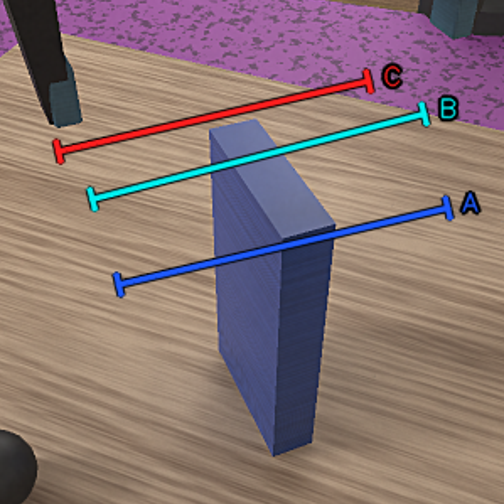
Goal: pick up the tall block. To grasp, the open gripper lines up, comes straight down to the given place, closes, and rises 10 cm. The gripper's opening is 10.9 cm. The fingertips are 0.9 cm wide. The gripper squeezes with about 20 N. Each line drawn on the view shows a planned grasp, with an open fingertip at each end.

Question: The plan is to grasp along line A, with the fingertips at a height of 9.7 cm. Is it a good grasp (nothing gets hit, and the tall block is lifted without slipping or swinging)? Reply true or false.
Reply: true
